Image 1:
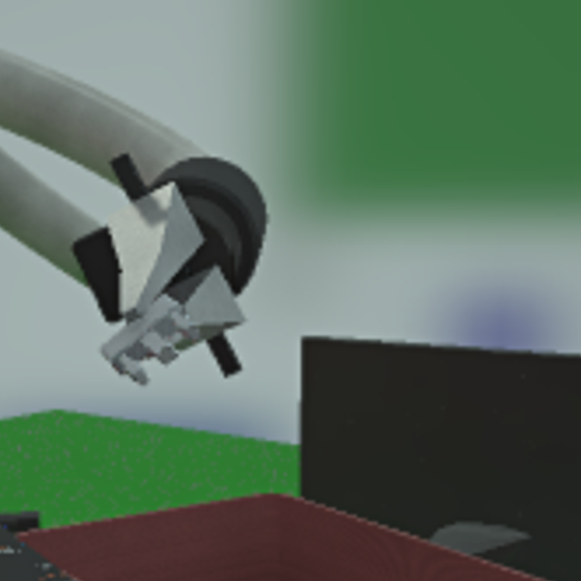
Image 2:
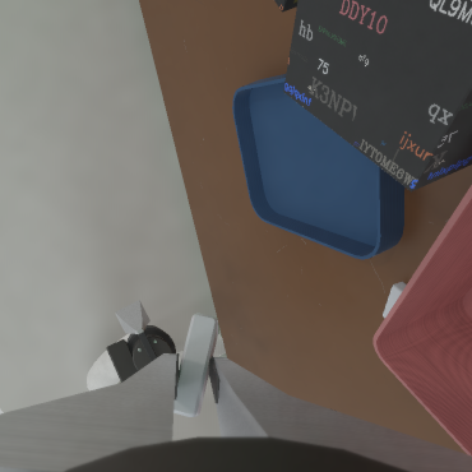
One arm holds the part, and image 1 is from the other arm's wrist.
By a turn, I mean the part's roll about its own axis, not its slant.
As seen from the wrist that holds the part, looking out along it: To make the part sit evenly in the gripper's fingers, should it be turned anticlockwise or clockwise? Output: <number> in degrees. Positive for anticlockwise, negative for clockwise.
10.8
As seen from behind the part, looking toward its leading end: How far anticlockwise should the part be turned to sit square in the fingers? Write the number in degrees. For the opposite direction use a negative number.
10.8
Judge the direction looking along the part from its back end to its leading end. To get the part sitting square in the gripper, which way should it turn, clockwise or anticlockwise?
Anticlockwise
